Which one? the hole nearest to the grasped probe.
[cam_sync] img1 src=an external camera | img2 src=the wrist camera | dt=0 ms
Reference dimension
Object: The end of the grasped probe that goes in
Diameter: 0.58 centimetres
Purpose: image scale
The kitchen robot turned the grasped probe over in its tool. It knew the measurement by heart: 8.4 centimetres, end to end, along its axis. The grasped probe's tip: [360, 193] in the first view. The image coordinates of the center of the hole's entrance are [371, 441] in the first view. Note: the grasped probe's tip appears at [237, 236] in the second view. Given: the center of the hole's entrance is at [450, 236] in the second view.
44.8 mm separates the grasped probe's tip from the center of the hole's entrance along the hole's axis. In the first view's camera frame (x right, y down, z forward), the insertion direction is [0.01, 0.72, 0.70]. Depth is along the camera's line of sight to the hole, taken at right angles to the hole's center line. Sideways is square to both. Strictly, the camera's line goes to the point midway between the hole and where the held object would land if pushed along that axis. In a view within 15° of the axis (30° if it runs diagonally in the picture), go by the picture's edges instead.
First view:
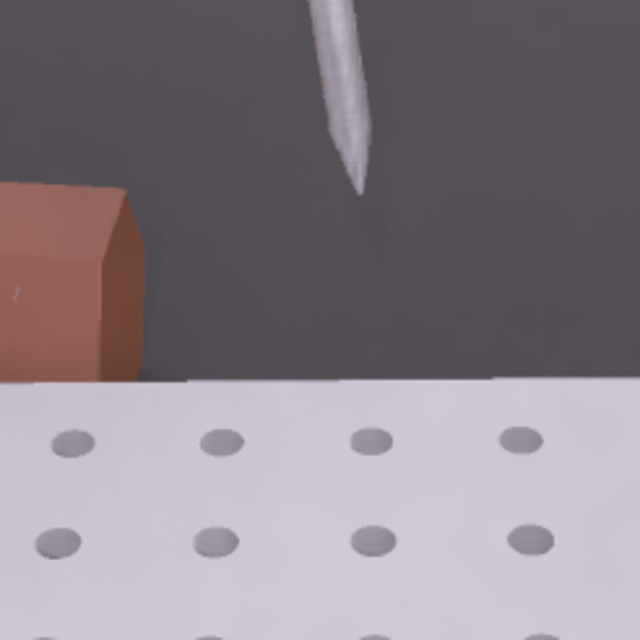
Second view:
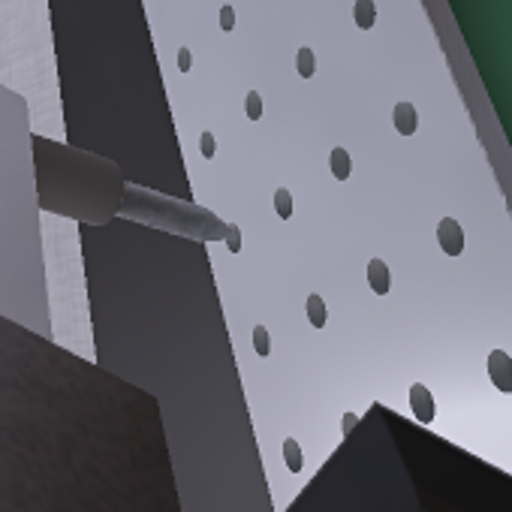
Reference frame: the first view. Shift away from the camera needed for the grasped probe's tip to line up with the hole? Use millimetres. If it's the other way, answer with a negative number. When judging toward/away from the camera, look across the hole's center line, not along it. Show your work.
The first view: leading end at [360, 193], hole at [371, 441]
The second view: leading end at [237, 236], hole at [450, 236]
Let g be the gap along the axis, d the offset away from the first view's camera, and s the offset to the right in the first view
s ≈ -1.5 mm
In the first view it looks 34.3 mm out along the axis: 0.78 g + 0.63 d = 34.3
In the second view it looks 34.5 mm out along the axis: 0.75 g - 0.63 d - 0.19 s = 34.5
Solving: g = 44.8 mm, d = -1.0 mm
=> 1.0

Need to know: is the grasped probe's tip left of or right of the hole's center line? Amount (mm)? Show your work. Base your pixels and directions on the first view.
Leading end at [360, 193], hole at [371, 441]
Gap along the axis ≈ 44.8 mm
Pushed straight in, it lands at [361, 444]
Its miss has a component of 9.9 px left
Scale that way ≈ 6.48 px/mm
Offset = 9.9 / 6.48 = 1.5 mm
=> 1.5 mm left

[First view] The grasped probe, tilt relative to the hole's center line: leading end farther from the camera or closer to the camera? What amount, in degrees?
18 degrees closer

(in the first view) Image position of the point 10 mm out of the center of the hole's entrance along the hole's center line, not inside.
[371, 389]

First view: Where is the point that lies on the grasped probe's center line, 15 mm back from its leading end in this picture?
[343, 85]

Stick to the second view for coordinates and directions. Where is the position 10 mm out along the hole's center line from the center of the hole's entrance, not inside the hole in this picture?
[406, 238]

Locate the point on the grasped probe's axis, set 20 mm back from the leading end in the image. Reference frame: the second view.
[152, 208]

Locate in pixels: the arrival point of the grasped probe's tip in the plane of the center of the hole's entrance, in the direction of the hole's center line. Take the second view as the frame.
[444, 229]
